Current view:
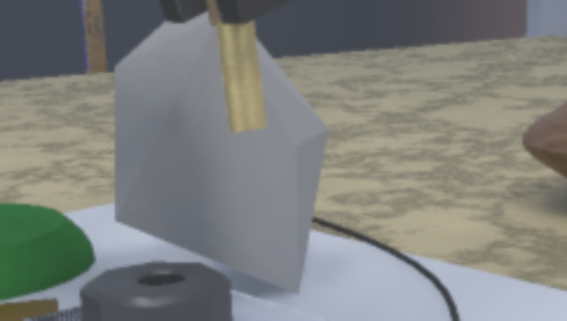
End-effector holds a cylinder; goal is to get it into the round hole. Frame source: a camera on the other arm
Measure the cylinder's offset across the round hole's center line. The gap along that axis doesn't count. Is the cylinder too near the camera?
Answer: No
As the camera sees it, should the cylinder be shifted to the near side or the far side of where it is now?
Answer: the near side
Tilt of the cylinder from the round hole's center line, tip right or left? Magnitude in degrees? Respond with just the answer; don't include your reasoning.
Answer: Right, 4°
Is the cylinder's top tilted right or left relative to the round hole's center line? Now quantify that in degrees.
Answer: Left, 4°
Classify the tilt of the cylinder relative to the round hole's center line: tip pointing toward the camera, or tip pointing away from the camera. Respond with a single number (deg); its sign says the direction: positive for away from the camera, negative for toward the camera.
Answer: -8
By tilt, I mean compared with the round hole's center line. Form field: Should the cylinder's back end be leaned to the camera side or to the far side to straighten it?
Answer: The back end should be leaned 8° to the camera side.
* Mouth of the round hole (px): (161, 277)
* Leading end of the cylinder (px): (248, 130)
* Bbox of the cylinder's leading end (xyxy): [230, 127, 267, 132]
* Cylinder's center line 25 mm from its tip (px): (237, 43)
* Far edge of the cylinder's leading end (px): (247, 129)
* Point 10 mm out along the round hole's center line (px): (158, 244)
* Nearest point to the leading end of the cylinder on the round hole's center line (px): (151, 148)
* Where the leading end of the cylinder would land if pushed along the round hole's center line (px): (254, 252)
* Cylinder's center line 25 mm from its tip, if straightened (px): (244, 43)
